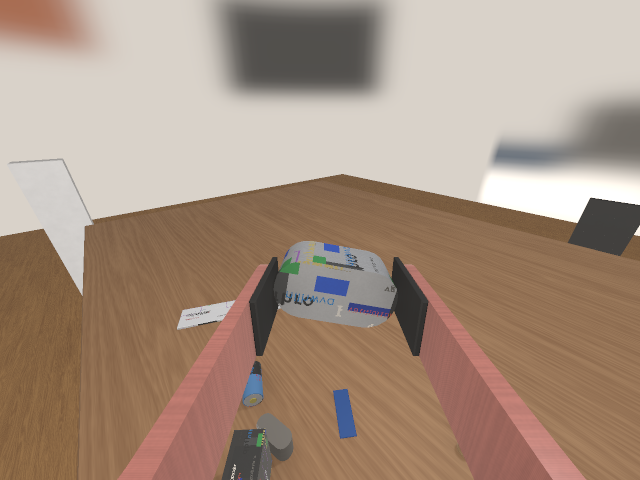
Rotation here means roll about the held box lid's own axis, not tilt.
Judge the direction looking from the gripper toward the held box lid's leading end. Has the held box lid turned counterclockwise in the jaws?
no

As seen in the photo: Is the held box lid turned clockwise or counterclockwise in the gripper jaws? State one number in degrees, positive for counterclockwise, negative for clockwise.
-11
